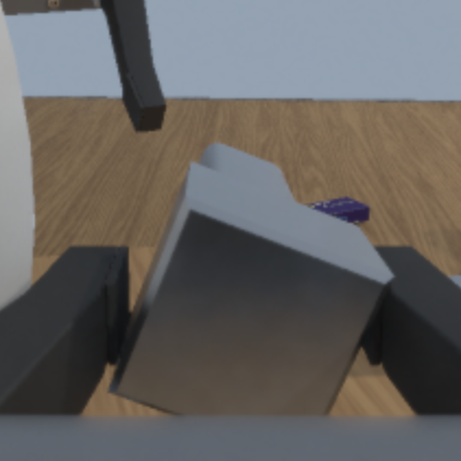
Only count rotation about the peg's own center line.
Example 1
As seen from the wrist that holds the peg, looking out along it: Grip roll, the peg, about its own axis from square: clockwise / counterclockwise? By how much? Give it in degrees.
22 degrees clockwise
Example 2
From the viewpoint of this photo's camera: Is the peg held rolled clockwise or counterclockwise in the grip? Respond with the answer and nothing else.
clockwise
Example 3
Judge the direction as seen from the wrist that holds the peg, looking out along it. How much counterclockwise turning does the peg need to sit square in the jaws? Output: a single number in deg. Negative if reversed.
+22
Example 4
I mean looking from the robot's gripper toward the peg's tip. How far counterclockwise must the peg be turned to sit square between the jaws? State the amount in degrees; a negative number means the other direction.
+22
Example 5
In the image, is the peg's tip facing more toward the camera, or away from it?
away
